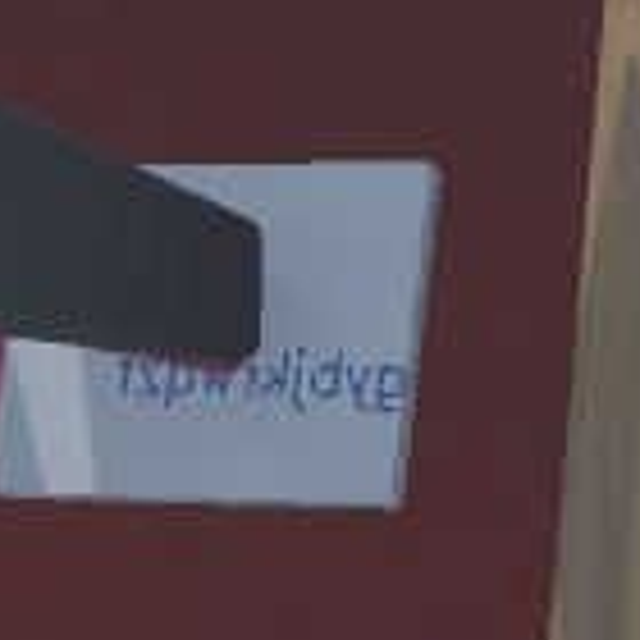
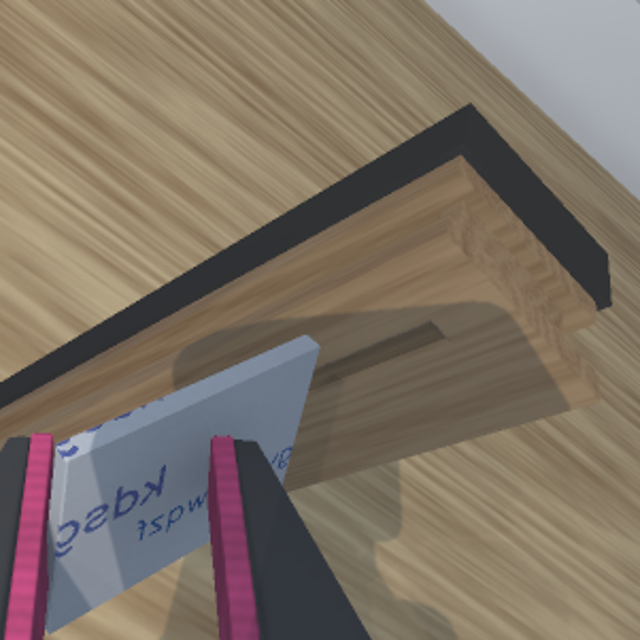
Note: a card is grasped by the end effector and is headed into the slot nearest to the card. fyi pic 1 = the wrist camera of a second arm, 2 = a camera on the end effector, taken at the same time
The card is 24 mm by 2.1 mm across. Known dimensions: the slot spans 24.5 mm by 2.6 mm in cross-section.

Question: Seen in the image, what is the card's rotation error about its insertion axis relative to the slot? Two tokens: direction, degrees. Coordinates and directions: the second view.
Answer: anticlockwise 40

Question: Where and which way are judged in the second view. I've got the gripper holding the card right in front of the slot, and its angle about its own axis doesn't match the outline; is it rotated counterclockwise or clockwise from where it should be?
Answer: It's rotated 40° counterclockwise from where it should be.

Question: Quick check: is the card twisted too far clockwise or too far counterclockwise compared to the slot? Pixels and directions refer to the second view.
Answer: counterclockwise

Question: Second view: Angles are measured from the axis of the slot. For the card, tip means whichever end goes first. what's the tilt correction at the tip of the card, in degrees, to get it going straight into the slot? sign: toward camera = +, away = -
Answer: +7°

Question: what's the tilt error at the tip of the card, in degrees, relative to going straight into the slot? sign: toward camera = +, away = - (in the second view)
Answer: -7°

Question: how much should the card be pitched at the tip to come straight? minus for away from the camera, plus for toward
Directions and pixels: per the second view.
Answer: +7°

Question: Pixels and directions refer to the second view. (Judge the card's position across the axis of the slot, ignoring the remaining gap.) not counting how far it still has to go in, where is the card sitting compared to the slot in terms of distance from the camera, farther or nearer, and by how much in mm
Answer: nearer, 1 mm

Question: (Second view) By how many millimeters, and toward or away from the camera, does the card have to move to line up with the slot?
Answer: 1 mm away from the camera.

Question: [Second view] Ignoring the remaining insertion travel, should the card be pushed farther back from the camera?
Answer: Yes.

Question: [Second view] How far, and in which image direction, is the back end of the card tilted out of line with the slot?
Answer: 31° to the left

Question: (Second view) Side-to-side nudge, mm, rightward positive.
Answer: 5 mm
